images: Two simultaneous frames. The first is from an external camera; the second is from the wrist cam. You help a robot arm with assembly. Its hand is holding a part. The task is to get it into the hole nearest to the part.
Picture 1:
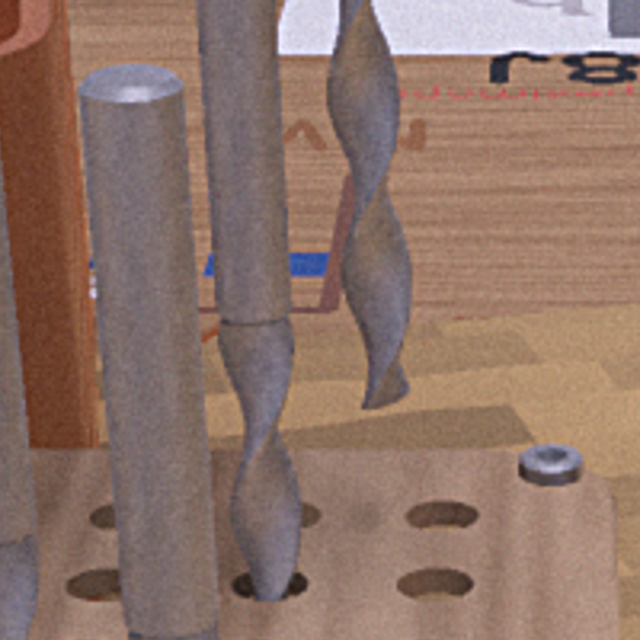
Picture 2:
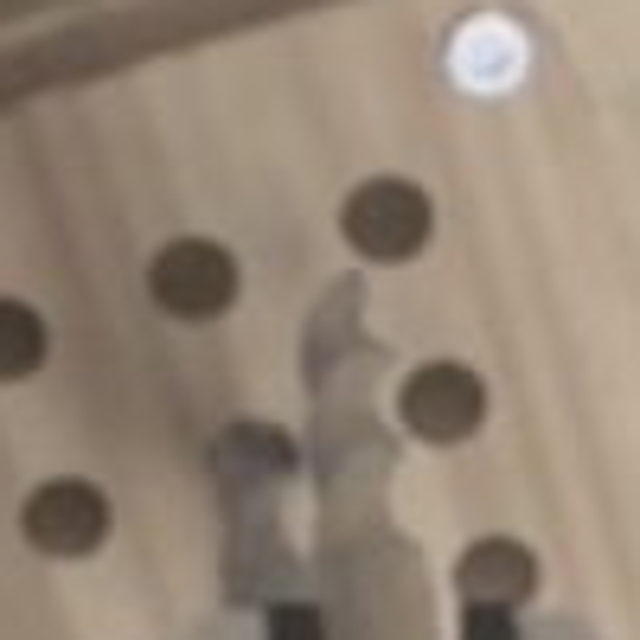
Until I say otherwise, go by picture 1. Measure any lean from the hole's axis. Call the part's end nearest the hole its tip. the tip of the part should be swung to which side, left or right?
left
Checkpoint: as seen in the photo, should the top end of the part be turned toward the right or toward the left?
right
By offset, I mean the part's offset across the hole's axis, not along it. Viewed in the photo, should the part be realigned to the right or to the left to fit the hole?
Right
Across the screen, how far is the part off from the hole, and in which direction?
4.2 mm to the left
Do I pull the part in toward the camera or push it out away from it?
Push it out away from the camera, 1.1 mm.
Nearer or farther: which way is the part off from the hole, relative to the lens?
Nearer
